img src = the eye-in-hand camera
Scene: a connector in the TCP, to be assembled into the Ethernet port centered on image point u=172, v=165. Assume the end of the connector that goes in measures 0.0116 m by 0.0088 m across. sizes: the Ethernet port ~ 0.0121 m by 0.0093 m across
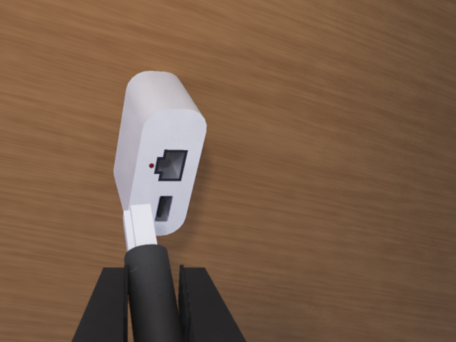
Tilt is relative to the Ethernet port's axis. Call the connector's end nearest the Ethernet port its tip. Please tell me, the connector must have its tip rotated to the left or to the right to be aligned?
To the left.
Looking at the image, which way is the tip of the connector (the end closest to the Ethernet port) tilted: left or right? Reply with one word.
right
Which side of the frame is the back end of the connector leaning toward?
Left
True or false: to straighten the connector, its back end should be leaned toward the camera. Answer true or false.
true
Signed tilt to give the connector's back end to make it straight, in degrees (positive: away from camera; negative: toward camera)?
-19°
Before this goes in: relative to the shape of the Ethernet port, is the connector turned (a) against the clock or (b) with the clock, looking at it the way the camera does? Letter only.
a
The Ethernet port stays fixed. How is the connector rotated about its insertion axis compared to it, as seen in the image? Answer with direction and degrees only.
counterclockwise 8 degrees
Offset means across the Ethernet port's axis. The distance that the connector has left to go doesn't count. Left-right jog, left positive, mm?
-17.5 mm
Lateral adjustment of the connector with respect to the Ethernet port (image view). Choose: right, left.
Right
